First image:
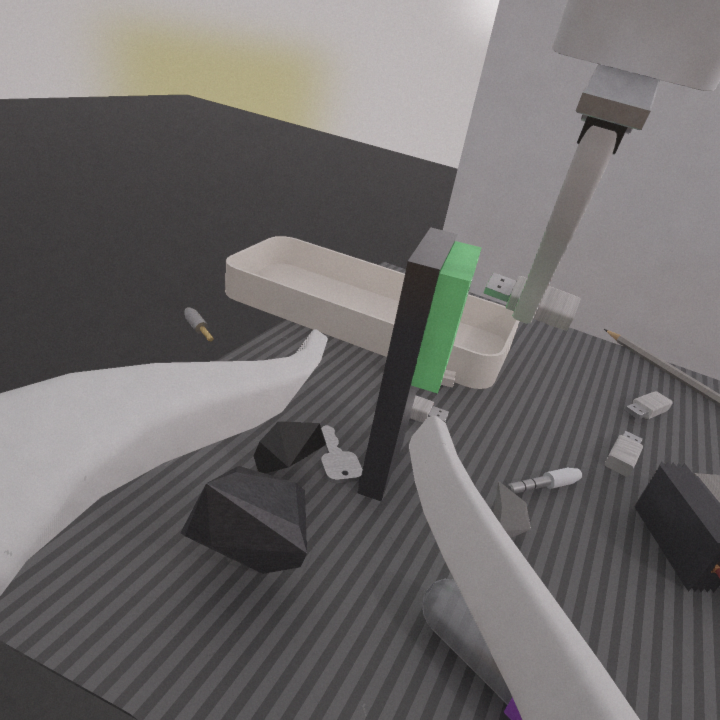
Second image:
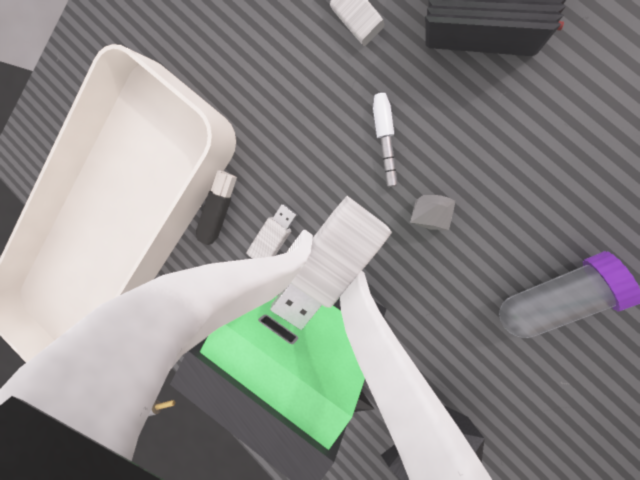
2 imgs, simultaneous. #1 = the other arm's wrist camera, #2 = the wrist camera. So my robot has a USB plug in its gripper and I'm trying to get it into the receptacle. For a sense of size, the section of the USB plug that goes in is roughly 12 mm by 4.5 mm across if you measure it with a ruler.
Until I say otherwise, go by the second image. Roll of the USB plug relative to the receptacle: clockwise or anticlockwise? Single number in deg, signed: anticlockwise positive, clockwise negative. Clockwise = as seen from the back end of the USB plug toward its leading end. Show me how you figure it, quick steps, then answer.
Across its leading end, its midline runs from [270, 307] to [301, 327]
Matched to the receptacle, that would run from [272, 304] to [300, 330]
So it's rolled about 19° anticlockwise
So: 19
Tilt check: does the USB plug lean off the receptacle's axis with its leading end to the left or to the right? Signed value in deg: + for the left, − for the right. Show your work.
Leading end at [286, 317]
30 mm back along its center line: [344, 244]
If it were straight, that would be at [333, 238]
The difference has a component of 12.9 px to the right
At about 3.37 px/mm, that's 12.9 / 3.37 = 3.8 mm
Its back end leans asin(3.8 / 30) = 7° that way, so its leading end points to the left
So: 7
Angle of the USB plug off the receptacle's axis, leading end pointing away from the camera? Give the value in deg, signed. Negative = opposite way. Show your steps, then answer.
Leading end at [286, 317]
30 mm back along its center line: [344, 244]
If it were straight, that would be at [333, 238]
The difference has a component of 1.0 px further from the camera
At about 0.8 px/mm, that's 1.0 / 0.8 = 1.2 mm
Its back end leans asin(1.2 / 30) = 2° that way, so its leading end points nearer to the camera
So: -2
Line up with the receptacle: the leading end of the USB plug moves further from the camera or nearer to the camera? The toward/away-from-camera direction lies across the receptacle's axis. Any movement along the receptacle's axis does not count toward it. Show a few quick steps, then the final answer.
The second image: leading end at [286, 317], receptacle at [278, 329]
The first image: leading end at [488, 282], receptacle at [469, 287]
Let g be the gap along the axis, d the offset away from the second image's camera, and s the offset to the right in the second image
s ≈ 0.3 mm
In the second image it looks 4.3 mm out along the axis: 0.87 g + 0.5 d = 4.3
In the first image it looks -4.2 mm across the axis (down is positive): 0.86 d + 0.5 s = -4.2
Solving: g = 7.8 mm, d = -5.1 mm
So: Further
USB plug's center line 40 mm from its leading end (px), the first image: [570, 313]
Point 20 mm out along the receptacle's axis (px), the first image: [510, 297]
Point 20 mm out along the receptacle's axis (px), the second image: [306, 280]
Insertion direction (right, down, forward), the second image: [-0.49, 0.83, 0.26]
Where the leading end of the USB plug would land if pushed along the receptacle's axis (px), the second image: [274, 336]
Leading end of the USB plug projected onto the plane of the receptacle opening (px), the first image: [472, 278]
